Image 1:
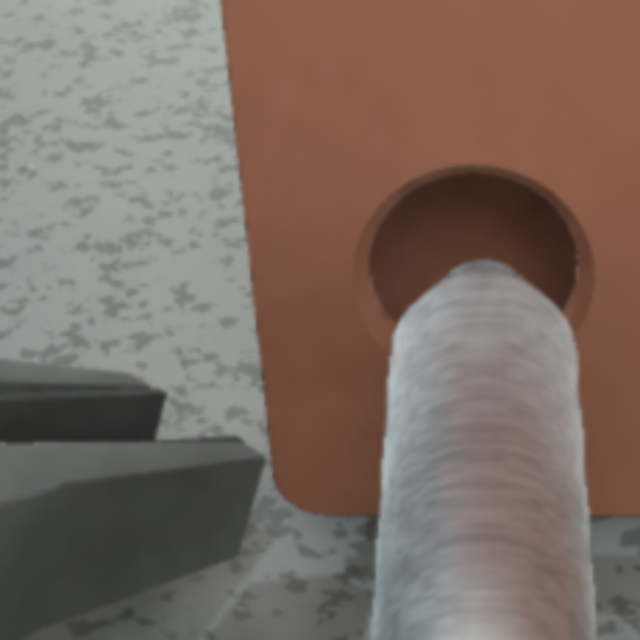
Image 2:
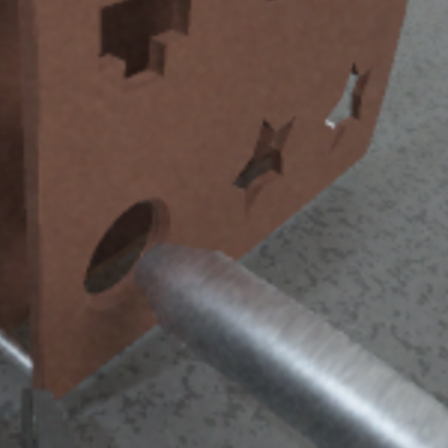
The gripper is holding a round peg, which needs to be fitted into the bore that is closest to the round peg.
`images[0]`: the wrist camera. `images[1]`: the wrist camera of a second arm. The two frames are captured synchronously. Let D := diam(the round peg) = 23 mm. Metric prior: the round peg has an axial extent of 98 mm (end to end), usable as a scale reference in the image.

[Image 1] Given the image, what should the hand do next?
It's lined up and straight, so slide it straight in.
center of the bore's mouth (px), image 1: [473, 281]
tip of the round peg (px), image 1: [483, 302]
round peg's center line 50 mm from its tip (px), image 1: [483, 545]
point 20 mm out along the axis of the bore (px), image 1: [472, 365]
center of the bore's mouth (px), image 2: [129, 255]
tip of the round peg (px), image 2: [150, 263]
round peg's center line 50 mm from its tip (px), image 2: [319, 381]
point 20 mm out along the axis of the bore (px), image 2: [191, 297]
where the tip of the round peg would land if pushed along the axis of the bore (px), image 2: [132, 252]
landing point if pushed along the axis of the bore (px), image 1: [483, 279]
